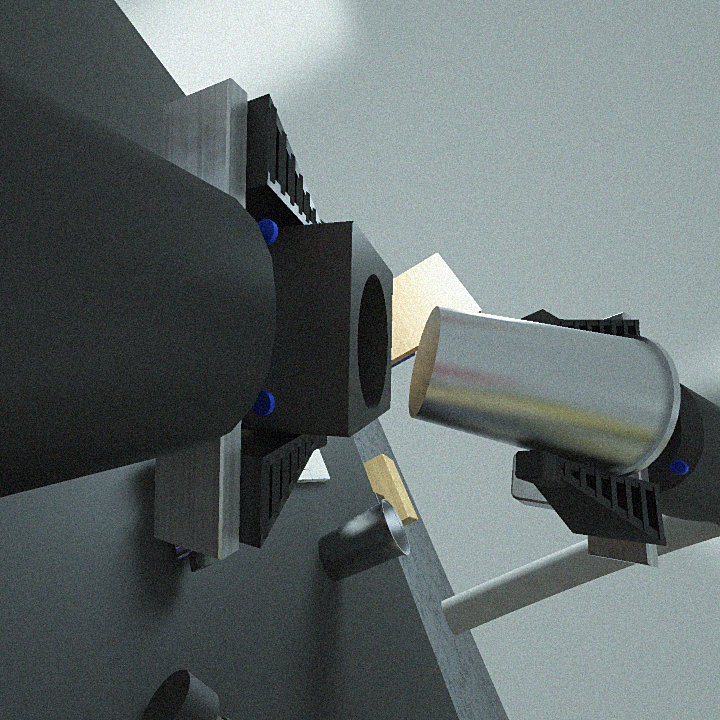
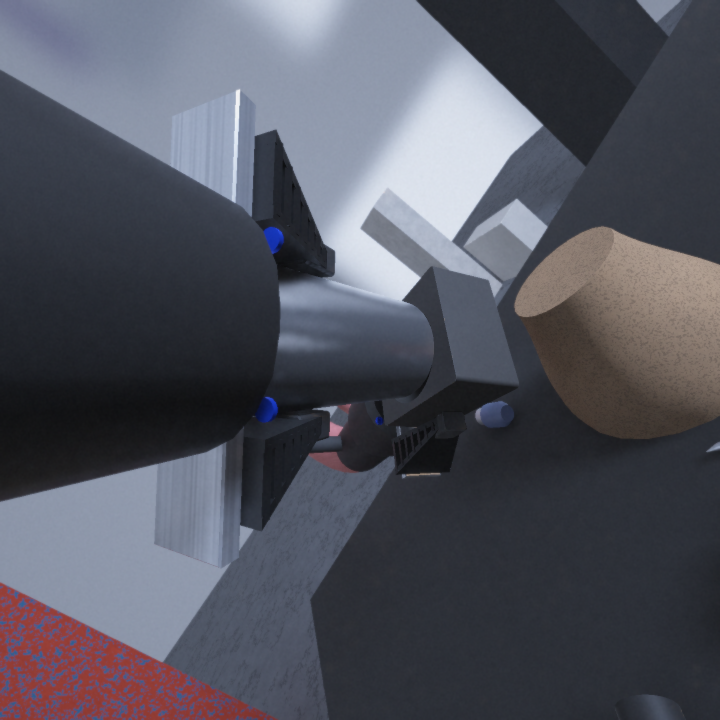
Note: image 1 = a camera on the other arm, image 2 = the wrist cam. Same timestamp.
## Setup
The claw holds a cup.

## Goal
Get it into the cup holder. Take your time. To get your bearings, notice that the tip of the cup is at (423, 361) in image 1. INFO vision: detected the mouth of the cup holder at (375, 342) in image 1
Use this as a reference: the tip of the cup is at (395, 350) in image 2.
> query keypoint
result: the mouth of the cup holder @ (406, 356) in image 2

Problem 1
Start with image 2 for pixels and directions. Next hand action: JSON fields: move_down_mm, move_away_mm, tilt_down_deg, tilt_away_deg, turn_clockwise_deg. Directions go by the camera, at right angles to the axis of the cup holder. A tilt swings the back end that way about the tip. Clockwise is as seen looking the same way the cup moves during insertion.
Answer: {"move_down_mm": 2.1, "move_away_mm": 15.5, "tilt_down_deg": -2, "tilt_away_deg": 19, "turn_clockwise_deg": 0}
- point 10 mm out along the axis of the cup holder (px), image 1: (404, 343)
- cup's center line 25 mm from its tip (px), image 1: (489, 376)
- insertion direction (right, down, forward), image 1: [-0.97, -0.02, 0.26]
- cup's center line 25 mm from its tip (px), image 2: (350, 346)
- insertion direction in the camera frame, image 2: [0.92, 0.11, 0.38]
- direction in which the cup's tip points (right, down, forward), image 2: [0.75, 0.04, 0.66]
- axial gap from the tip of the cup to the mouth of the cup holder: 14.8 mm
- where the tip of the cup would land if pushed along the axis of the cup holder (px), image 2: (424, 354)
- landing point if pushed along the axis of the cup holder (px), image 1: (383, 361)
